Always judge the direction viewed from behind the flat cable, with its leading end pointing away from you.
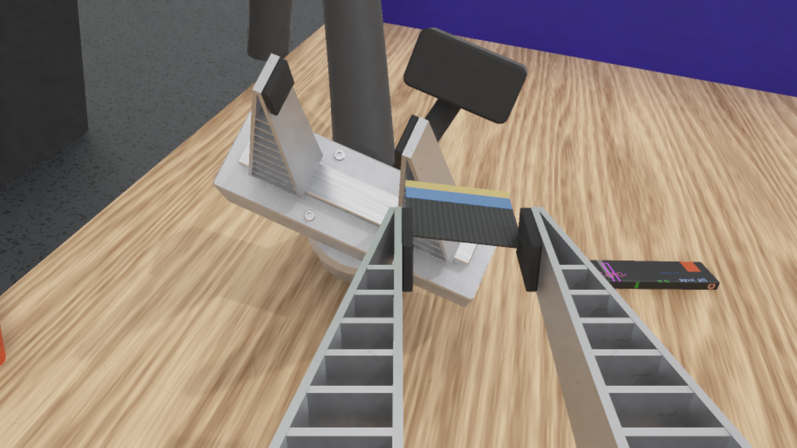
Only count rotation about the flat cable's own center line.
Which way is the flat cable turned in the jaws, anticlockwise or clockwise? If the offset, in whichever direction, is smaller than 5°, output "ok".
Clockwise
